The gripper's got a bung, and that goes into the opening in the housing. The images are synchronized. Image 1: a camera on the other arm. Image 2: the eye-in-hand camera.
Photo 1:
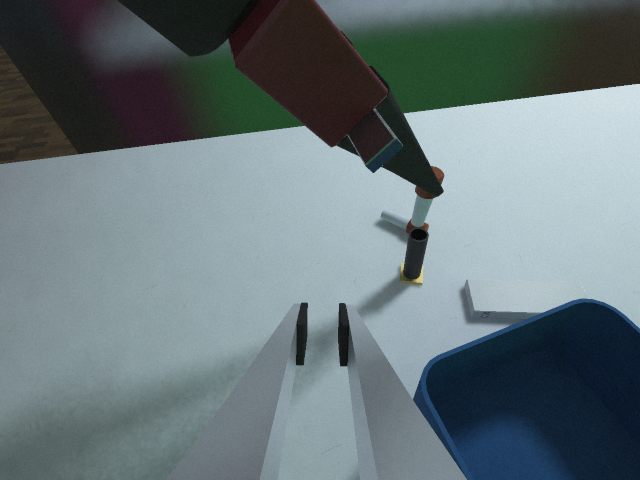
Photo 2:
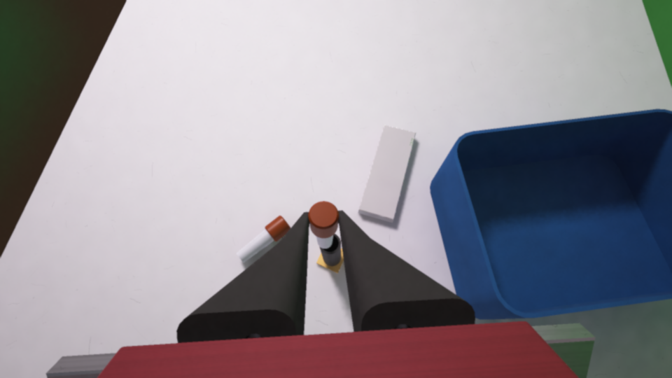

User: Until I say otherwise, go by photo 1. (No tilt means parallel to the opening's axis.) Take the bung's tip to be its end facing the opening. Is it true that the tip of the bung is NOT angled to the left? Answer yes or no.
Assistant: no

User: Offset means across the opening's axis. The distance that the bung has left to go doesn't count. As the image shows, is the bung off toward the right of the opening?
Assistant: No

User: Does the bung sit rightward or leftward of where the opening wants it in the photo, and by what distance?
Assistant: Leftward, 2.6 mm

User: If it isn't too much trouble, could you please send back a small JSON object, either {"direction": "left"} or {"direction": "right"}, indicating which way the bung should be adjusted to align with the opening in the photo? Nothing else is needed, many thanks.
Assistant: {"direction": "right"}

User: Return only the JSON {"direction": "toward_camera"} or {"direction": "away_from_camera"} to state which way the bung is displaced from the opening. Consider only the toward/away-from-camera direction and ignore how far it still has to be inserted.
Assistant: {"direction": "away_from_camera"}

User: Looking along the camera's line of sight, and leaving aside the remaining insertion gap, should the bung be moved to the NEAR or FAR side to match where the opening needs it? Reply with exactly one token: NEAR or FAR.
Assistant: NEAR

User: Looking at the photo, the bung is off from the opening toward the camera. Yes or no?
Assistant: No
